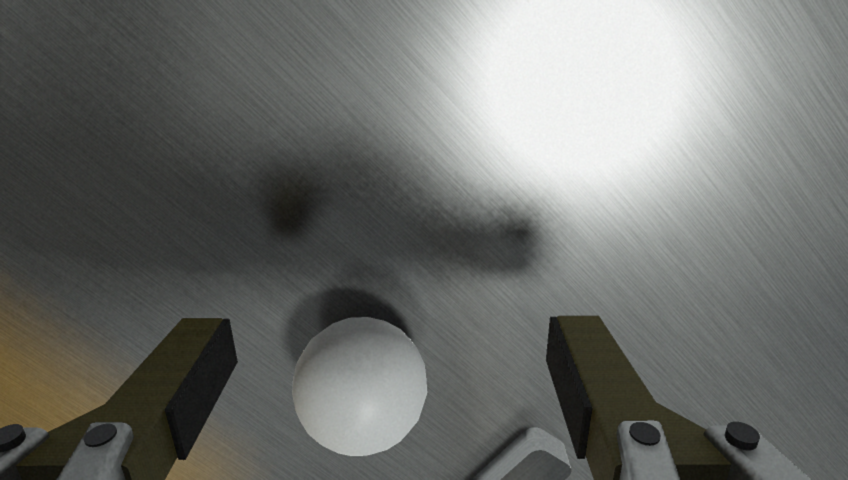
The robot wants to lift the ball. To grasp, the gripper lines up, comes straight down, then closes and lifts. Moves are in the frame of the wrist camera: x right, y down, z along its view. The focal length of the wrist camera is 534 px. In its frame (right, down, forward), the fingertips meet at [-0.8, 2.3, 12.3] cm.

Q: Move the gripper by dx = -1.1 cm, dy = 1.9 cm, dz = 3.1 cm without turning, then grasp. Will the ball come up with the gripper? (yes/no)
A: yes
